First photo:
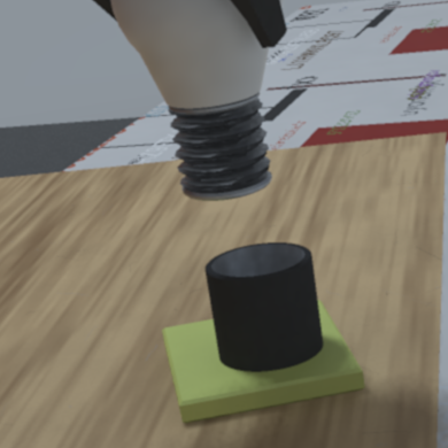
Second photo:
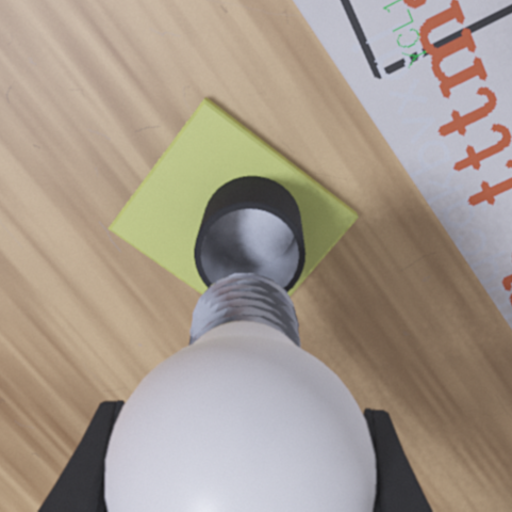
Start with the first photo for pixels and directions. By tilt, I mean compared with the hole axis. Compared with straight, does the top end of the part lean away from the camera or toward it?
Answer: toward

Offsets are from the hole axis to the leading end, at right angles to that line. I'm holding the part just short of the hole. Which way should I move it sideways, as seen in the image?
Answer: Right.

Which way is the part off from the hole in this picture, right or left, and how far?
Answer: Left, 5.5 mm

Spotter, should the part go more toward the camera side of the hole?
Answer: No
